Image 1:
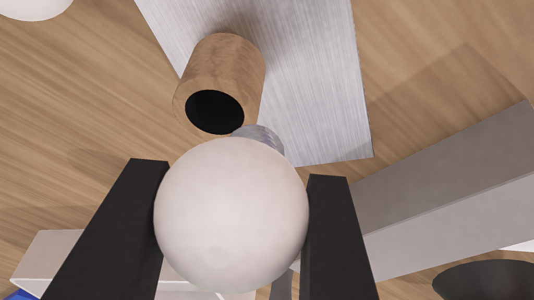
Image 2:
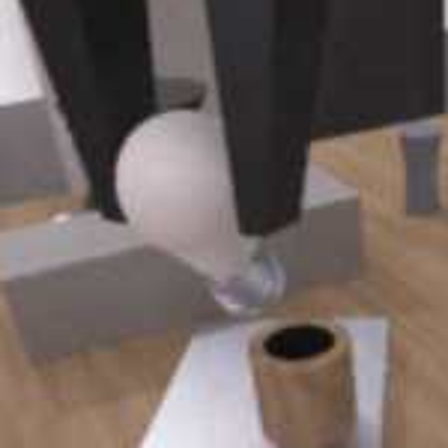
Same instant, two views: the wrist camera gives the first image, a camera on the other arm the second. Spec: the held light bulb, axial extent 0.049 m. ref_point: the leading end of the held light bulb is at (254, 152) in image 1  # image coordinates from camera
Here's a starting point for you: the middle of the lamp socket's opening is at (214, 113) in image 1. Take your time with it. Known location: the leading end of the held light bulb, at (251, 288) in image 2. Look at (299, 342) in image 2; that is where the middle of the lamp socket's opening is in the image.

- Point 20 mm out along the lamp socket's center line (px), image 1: (198, 166)
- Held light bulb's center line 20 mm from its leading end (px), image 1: (244, 181)
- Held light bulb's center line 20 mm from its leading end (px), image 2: (218, 234)
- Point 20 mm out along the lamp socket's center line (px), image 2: (289, 264)
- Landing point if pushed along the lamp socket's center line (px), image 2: (258, 328)
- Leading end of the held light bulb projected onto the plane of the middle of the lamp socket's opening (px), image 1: (259, 125)

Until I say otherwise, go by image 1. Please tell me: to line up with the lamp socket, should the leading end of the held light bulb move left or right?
Left

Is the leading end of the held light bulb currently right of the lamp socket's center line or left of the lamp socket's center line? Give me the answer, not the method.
Right

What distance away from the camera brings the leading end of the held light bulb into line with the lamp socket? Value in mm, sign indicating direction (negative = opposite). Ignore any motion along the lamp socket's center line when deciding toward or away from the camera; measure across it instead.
-0.5

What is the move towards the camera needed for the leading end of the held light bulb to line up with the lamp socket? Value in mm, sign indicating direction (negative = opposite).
+0.5

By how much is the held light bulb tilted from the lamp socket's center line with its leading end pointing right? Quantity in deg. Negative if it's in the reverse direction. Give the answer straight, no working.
+6

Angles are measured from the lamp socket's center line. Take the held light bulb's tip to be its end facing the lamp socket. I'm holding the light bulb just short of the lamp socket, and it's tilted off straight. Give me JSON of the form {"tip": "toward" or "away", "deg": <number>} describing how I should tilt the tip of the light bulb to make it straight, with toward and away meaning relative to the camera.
{"tip": "toward", "deg": 29}

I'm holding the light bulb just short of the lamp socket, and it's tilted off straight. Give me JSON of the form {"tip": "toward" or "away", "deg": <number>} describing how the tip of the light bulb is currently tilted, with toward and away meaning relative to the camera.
{"tip": "away", "deg": 29}

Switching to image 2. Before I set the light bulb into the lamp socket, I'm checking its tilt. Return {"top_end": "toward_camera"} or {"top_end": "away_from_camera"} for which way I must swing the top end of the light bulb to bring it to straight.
{"top_end": "away_from_camera"}
